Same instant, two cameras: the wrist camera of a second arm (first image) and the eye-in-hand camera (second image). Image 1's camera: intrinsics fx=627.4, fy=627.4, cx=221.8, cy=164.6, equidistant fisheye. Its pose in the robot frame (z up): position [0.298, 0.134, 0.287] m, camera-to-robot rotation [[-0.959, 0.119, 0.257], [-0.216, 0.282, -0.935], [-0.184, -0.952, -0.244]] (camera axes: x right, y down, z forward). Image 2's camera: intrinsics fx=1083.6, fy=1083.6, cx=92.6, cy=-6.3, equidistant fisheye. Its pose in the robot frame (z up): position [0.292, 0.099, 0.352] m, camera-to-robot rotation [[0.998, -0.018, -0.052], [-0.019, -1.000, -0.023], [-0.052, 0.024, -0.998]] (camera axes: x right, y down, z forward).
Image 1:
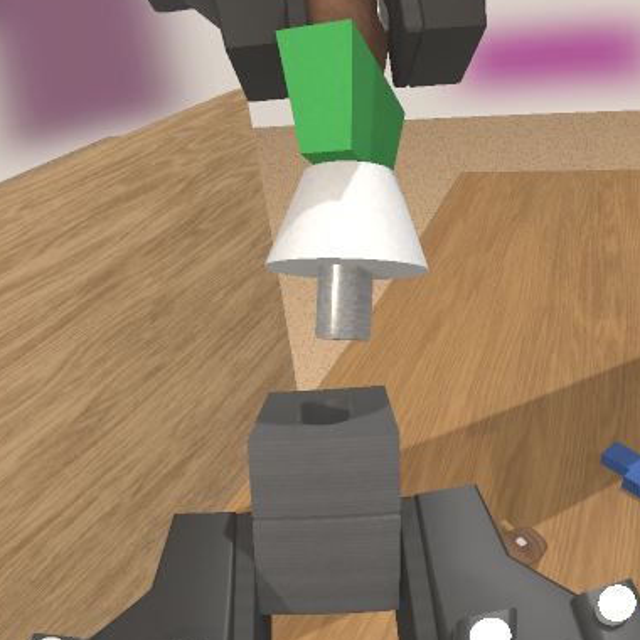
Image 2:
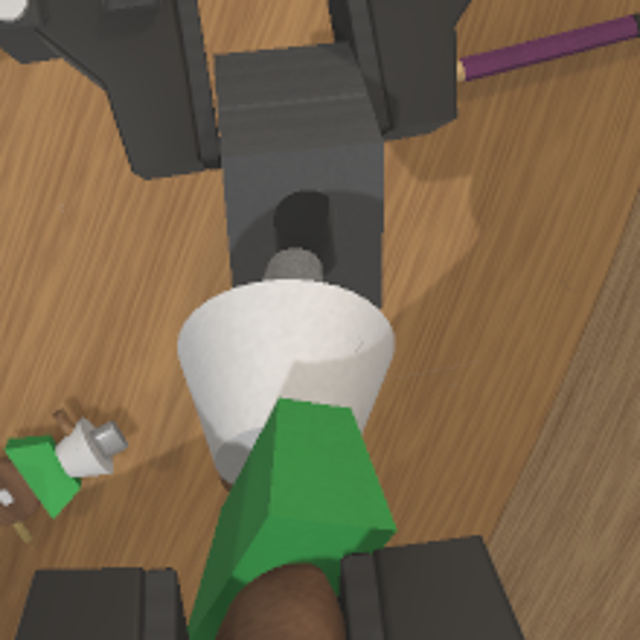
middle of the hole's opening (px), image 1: [325, 410]
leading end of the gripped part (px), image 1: [343, 339]
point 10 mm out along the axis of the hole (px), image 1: [321, 337]
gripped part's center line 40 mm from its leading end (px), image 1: [349, 51]
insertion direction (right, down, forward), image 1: [0.07, 0.99, -0.12]
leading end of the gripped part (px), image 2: [287, 282]
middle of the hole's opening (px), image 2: [306, 238]
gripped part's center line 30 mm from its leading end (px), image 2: [278, 542]
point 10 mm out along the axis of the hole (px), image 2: [315, 294]
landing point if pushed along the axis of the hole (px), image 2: [279, 227]
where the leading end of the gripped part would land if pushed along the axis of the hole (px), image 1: [347, 413]

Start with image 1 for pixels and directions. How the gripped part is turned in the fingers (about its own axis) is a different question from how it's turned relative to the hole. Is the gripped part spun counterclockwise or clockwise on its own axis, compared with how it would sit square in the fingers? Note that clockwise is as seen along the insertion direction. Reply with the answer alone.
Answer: clockwise

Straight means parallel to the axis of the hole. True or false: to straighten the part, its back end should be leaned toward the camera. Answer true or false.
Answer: true

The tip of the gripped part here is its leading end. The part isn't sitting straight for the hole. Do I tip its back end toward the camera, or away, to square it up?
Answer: Toward

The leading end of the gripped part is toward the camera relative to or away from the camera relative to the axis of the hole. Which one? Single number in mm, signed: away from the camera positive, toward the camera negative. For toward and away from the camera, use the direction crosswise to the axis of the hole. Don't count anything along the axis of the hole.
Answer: -1.8

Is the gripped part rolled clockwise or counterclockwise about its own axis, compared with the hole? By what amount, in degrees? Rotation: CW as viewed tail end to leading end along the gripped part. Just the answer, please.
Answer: clockwise, 17°

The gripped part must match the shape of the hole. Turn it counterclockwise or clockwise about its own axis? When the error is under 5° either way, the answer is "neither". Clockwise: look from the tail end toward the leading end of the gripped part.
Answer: counterclockwise

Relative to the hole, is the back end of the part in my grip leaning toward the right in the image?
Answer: Yes

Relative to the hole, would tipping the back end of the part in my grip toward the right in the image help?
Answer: No

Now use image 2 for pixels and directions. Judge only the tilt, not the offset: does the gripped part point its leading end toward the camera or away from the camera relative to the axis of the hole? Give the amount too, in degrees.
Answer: toward, 10°

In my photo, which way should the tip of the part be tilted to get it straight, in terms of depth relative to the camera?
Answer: Away from the camera
